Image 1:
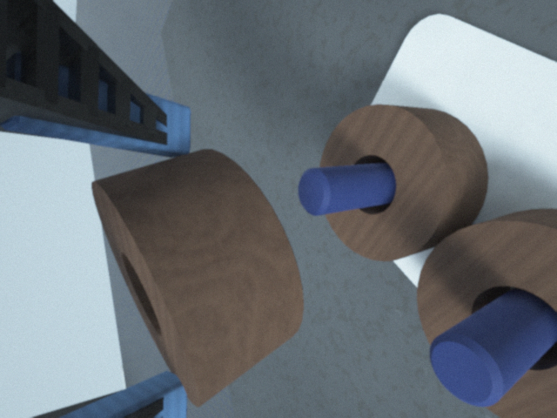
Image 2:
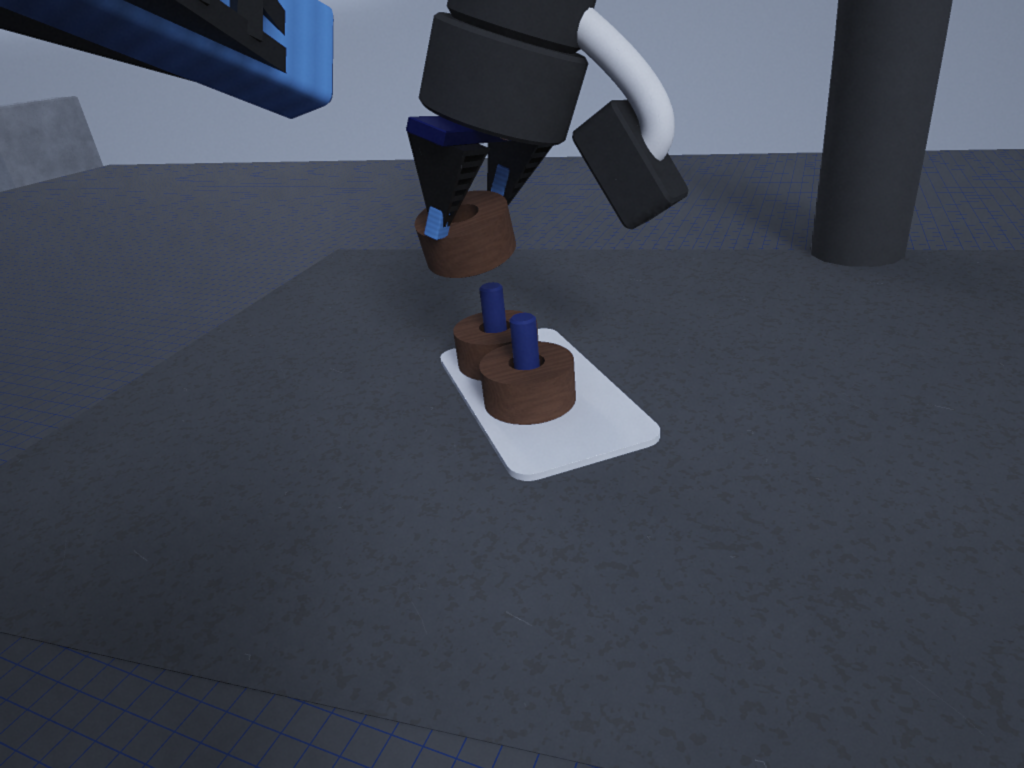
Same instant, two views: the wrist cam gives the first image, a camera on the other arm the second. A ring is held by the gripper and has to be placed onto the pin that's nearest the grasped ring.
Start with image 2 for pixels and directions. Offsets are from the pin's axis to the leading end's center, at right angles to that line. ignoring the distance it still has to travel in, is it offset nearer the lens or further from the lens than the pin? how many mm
nearer the lens, 7 mm
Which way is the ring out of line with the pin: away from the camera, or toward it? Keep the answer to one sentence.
It is out of line toward the camera.
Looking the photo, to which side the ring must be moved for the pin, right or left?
Right
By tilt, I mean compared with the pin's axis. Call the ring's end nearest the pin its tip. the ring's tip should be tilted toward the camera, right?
yes
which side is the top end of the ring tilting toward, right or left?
left
